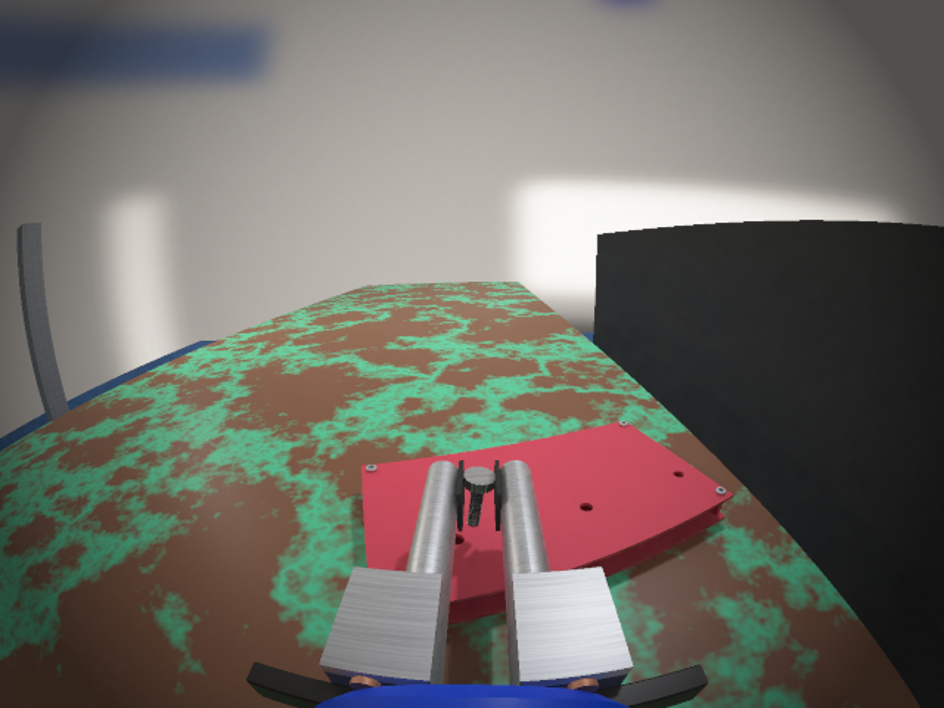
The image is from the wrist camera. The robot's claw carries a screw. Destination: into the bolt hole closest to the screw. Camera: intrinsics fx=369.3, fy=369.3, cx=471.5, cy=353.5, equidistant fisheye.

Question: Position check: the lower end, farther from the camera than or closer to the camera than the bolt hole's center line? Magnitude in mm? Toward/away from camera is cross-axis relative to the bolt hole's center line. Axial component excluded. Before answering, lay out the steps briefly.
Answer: Lower end at (473, 523), bolt hole at (456, 539)
Gap along the axis ≈ 8.6 mm
Pushed straight in, it lands at (473, 538)
Its miss has a component of 0.2 px farther from the camera
Scale that way ≈ 1.66 px/mm
Offset = 0.2 / 1.66 = 0.1 mm
Answer: 0.1 mm farther
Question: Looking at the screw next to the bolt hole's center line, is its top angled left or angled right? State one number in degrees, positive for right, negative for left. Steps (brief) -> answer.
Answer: Lower end at (473, 523)
20 mm back along its center line: (478, 483)
If it were straight, that would be at (472, 483)
The difference has a component of 6.5 px right
At about 2.75 px/mm, that's 6.5 / 2.75 = 2.4 mm
Its top leans asin(2.4 / 20) = 7° that way, so its lower end points left
Answer: 7
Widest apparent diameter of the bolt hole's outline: 16 px
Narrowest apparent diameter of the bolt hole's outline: 10 px
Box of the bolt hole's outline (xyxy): [448, 534, 464, 544]
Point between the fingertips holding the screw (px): (479, 478)
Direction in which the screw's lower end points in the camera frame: [-0.10, 0.96, 0.28]
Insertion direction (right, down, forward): [0.02, 0.96, 0.27]
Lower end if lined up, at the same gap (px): (455, 524)
